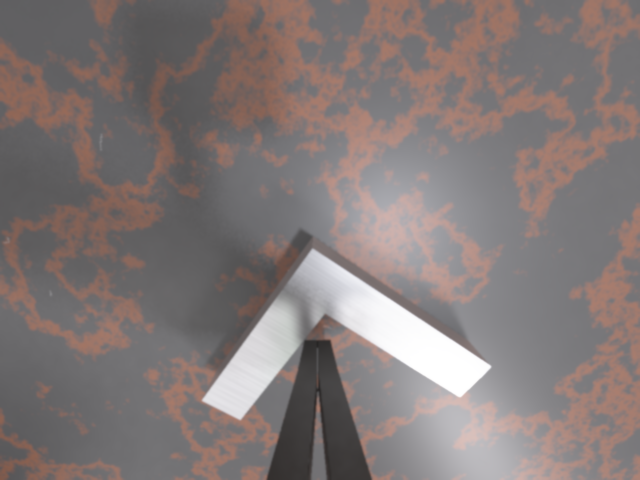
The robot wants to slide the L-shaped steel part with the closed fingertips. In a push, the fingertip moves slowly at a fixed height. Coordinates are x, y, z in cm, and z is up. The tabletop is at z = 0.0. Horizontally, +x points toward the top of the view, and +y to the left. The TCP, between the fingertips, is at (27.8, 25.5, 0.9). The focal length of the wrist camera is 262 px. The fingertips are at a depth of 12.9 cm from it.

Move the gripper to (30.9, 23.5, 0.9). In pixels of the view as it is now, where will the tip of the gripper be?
(361, 291)

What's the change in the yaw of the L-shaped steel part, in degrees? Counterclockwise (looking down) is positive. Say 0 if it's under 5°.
0

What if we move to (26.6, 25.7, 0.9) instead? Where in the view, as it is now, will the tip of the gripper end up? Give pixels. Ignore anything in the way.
(313, 369)

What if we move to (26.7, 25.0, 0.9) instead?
(328, 368)

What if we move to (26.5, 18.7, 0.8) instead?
(450, 367)
